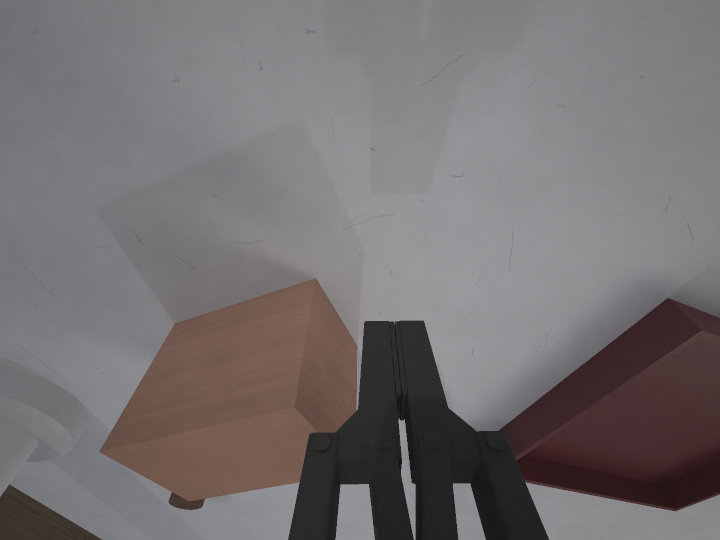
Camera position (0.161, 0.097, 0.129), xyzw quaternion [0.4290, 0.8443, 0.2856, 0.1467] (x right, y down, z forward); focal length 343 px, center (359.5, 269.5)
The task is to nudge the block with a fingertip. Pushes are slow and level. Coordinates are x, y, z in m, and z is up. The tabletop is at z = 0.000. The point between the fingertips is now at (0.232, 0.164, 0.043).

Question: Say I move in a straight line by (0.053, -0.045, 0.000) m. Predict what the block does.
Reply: It slides, and turns counterclockwise by about 35° (seen from above).

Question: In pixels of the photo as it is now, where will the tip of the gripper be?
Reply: (221, 362)

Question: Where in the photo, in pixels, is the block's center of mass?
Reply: (253, 388)

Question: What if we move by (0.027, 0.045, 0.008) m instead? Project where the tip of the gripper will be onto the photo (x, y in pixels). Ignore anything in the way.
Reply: (434, 422)

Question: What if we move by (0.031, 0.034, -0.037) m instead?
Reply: (399, 339)
